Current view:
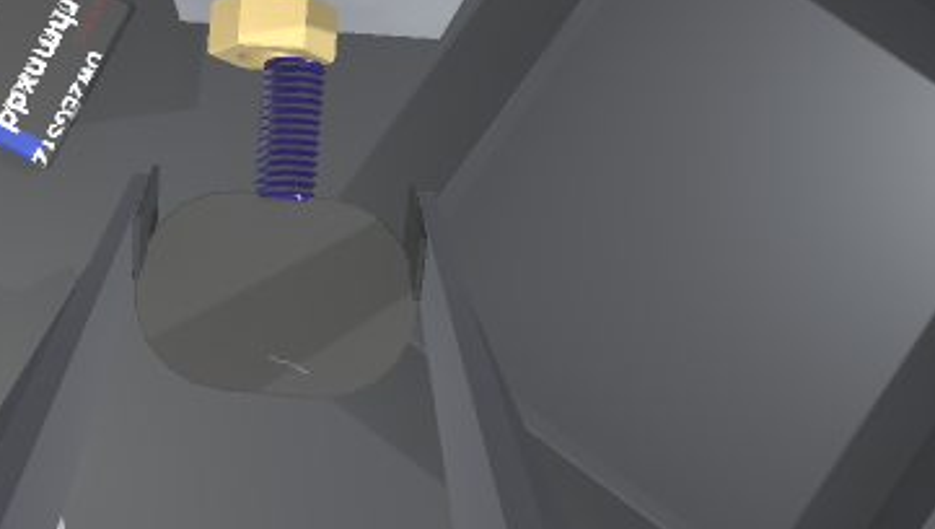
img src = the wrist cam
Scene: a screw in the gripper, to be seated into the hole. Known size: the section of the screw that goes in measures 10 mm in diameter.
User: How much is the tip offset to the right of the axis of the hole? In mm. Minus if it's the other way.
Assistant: 3.8

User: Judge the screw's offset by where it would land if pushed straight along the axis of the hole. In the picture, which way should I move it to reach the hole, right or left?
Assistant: left

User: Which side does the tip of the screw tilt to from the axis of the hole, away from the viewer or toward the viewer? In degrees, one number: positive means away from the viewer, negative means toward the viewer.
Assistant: 2

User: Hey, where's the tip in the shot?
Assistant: [294, 64]

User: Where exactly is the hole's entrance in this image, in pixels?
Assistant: [270, 58]

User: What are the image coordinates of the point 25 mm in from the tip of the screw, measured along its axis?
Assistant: [281, 224]

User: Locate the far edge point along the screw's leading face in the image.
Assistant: [294, 72]

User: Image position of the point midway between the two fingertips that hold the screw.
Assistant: [282, 202]

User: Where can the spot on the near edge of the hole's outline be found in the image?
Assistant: [271, 51]

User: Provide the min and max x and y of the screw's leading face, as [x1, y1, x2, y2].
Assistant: [264, 56, 325, 72]

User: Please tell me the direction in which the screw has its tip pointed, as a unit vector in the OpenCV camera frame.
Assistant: [0.09, -0.98, 0.17]

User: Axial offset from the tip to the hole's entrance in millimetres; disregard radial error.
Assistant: 0.7 mm

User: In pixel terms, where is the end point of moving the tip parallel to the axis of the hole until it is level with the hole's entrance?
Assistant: [295, 60]

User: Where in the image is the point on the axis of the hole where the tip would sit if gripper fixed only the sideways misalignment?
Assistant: [270, 62]
